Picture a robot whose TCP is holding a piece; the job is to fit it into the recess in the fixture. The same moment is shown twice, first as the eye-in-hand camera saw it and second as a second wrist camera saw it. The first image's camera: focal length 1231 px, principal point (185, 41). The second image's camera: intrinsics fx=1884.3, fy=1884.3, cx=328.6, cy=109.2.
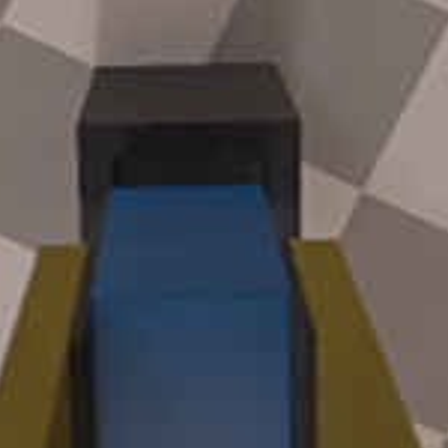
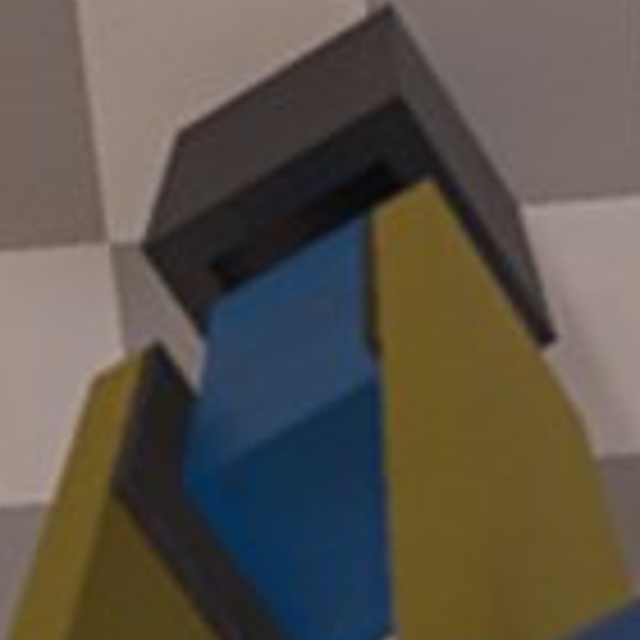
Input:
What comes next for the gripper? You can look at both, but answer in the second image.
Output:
It's lined up and straight, so slide it straight in.
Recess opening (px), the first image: (190, 230)
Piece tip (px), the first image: (187, 258)
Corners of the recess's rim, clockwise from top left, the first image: (112, 157), (266, 154), (268, 301), (116, 305)
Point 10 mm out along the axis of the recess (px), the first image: (192, 260)
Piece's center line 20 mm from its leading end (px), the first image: (190, 333)
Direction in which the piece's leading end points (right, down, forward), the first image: [-0.01, -0.17, 0.99]
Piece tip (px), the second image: (355, 334)
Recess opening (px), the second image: (350, 295)
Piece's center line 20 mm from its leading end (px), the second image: (357, 443)
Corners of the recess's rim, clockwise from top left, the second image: (205, 263), (384, 156), (494, 326), (317, 428)
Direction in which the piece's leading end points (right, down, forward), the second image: [0.01, -0.26, 0.97]
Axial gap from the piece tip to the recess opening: 0.0094 m
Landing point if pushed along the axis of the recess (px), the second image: (354, 292)
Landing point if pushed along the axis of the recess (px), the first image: (186, 231)
